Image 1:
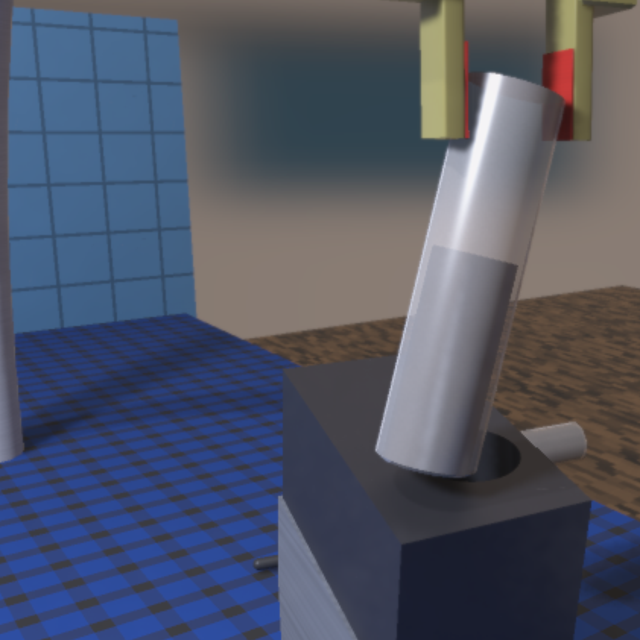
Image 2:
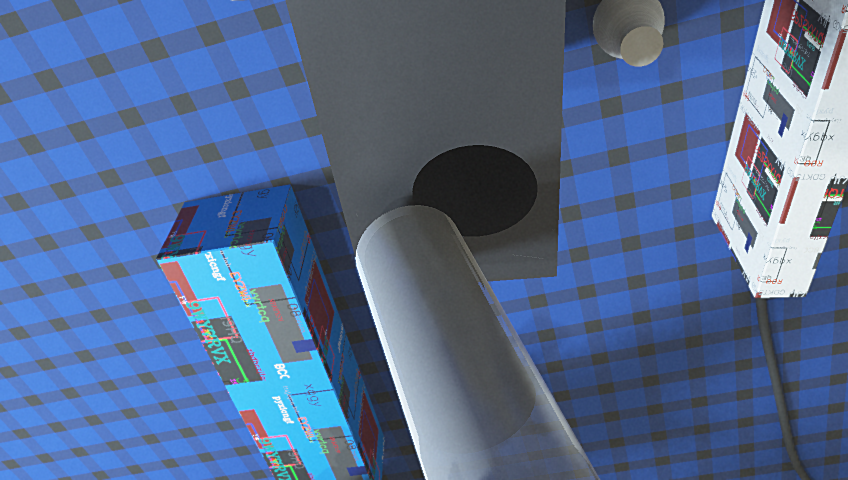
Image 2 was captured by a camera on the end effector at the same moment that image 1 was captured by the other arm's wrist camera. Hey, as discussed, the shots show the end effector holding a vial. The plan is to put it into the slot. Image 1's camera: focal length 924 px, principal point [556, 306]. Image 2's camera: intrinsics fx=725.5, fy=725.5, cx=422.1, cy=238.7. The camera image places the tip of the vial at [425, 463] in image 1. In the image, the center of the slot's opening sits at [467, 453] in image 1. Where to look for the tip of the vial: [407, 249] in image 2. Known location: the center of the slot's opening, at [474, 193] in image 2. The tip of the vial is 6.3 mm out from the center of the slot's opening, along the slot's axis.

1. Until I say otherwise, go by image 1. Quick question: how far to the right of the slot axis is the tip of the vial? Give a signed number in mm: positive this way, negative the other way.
-11

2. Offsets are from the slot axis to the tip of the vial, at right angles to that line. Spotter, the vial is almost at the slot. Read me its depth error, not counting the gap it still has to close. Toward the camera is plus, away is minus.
+17 mm

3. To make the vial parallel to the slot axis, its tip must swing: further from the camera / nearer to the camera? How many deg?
Further, 18°

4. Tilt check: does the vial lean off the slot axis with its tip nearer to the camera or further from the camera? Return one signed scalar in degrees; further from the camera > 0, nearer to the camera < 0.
-18

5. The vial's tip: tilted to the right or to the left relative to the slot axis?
Left
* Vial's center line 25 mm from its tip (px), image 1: [448, 366]
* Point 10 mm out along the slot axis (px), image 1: [470, 420]
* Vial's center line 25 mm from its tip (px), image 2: [436, 313]
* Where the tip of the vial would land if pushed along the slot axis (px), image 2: [408, 230]
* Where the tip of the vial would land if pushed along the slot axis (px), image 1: [424, 484]
